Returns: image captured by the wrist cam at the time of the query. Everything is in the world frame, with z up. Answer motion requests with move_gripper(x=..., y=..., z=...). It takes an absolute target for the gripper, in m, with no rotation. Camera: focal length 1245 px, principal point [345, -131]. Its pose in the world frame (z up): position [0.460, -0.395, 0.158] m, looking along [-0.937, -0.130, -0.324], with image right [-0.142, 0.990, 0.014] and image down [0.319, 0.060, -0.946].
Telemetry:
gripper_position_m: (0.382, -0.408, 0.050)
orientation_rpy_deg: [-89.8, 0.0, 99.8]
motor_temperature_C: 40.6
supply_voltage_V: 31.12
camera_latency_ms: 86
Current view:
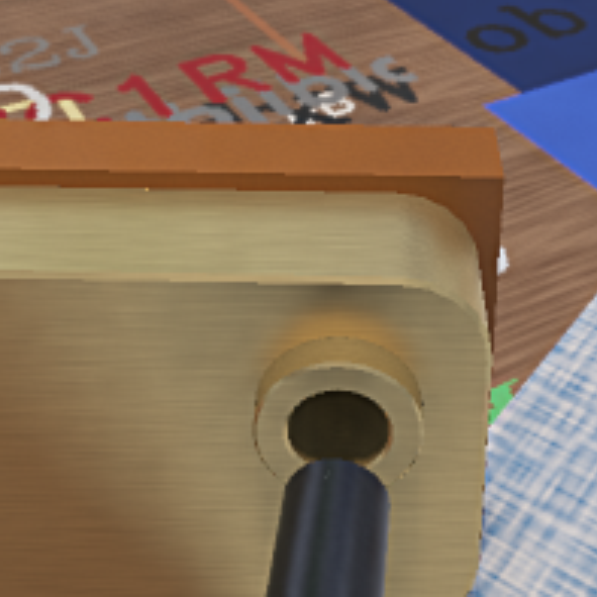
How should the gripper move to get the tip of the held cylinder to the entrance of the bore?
move_gripper(x=0.369, y=-0.410, z=0.046)

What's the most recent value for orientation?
[-89.8, 0.0, 99.8]
